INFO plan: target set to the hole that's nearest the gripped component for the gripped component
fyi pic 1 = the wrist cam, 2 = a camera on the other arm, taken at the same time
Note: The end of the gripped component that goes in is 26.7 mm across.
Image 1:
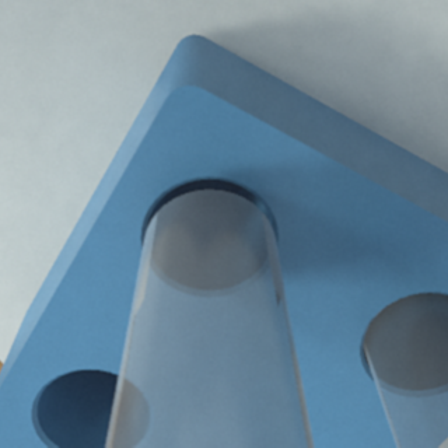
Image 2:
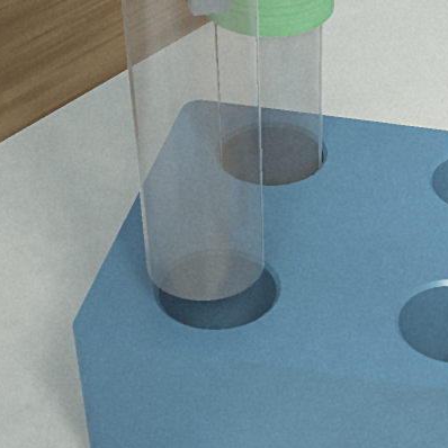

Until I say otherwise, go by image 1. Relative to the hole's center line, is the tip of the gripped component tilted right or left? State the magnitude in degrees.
0°
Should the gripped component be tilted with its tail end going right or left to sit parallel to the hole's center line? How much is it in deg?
0°
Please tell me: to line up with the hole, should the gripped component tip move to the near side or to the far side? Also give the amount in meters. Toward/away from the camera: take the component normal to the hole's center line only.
Far side, 0.002 m
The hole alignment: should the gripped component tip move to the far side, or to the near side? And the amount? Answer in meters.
Far side, 0.002 m
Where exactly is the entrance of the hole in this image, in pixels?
x=209, y=239
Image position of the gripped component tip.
x=210, y=246
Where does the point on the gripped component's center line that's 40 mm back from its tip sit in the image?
x=210, y=395
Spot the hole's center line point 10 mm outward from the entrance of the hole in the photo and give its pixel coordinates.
x=209, y=265
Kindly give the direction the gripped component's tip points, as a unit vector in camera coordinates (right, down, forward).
[0.00, -0.33, 0.94]
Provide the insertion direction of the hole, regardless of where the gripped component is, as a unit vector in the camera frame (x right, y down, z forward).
[0.00, -0.33, 0.94]
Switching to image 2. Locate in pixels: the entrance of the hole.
x=217, y=287
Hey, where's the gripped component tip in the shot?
x=206, y=266
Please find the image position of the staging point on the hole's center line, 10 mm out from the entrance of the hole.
x=215, y=254
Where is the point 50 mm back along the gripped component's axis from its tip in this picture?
x=195, y=79
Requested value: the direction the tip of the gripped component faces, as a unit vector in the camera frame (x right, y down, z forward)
[-0.06, 0.75, 0.65]
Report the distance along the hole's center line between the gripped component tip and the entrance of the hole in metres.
0.007 m
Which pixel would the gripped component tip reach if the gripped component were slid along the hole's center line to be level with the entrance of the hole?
x=207, y=289
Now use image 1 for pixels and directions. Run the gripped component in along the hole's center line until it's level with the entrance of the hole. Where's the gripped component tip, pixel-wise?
x=210, y=229
